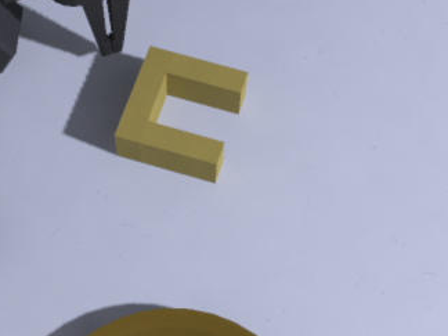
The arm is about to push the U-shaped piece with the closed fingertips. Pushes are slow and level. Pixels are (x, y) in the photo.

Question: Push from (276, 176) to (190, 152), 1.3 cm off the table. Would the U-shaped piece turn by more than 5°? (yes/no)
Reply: yes
